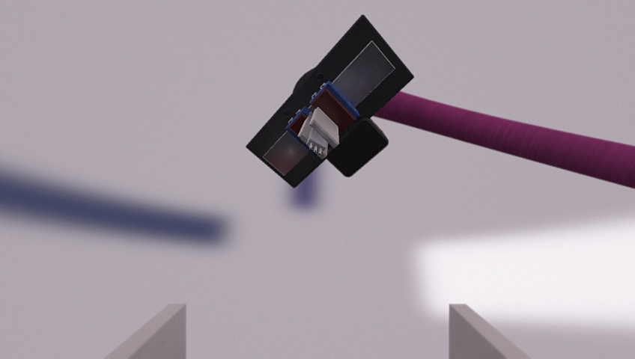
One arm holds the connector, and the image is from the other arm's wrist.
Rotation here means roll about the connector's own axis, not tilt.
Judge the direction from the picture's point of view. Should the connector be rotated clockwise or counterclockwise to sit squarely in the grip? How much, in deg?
clockwise, 13°
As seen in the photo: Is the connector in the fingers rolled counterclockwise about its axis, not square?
yes
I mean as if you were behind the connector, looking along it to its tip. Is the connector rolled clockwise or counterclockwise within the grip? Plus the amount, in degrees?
clockwise, 13°
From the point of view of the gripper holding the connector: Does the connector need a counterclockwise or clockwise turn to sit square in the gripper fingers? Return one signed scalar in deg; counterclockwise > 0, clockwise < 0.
+13
